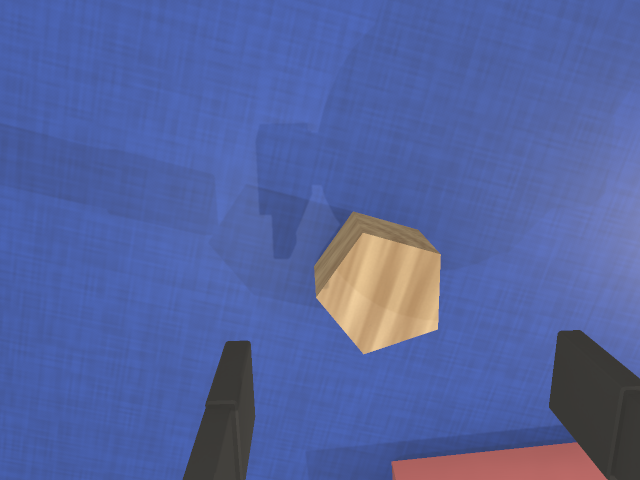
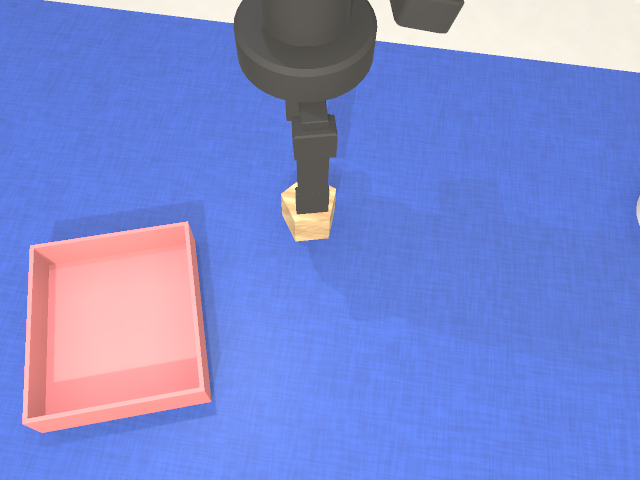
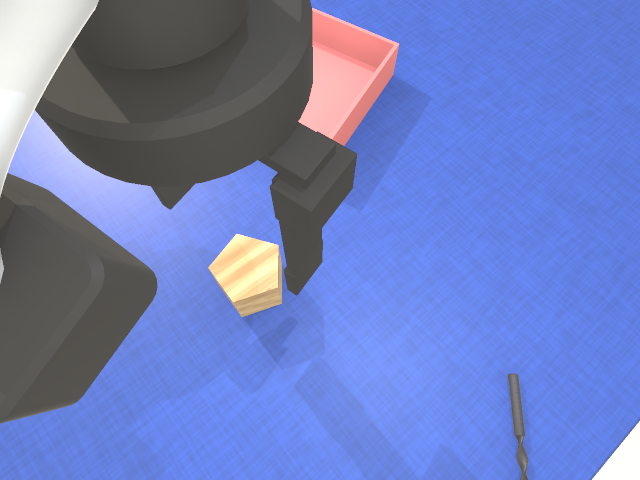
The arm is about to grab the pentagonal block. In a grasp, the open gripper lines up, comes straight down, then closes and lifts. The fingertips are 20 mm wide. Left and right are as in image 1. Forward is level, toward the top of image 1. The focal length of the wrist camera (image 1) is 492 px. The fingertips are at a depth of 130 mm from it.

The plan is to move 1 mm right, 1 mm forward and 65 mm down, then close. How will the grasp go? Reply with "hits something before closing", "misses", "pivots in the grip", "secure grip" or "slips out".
secure grip
